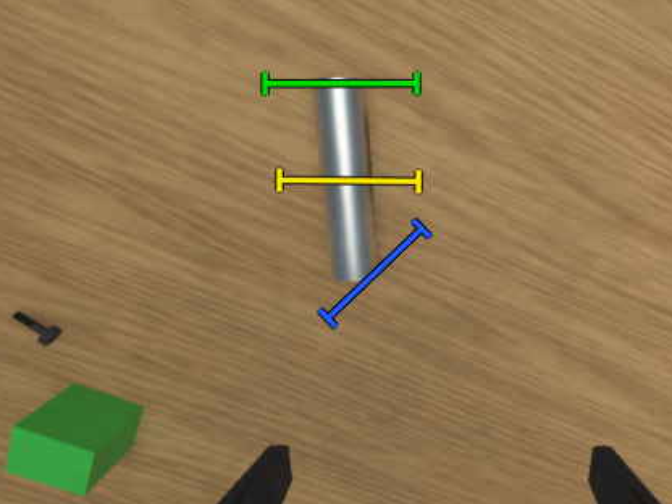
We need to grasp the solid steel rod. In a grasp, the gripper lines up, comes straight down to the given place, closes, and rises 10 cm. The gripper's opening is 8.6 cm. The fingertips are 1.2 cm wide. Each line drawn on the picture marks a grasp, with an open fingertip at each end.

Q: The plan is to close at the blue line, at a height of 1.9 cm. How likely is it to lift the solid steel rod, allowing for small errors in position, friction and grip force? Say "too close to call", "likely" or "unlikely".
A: unlikely
